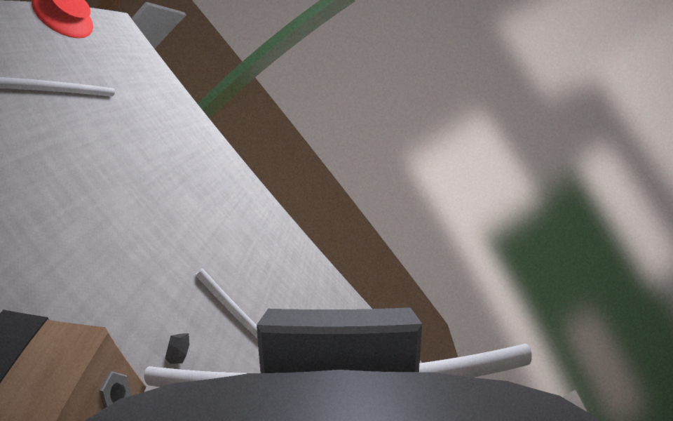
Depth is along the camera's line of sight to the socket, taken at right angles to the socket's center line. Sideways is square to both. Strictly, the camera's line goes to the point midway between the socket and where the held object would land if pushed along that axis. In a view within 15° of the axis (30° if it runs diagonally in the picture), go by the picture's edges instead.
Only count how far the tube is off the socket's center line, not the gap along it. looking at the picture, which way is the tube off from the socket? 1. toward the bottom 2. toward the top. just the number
2

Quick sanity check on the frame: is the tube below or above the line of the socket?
Above

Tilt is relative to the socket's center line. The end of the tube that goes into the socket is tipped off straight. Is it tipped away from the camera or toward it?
away

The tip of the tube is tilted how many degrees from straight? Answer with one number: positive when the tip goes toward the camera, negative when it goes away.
-2°

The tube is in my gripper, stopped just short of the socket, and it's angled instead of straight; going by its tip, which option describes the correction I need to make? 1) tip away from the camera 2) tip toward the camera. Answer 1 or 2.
2

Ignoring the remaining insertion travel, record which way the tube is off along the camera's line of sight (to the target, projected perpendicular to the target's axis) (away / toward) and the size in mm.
Away, 17.8 mm
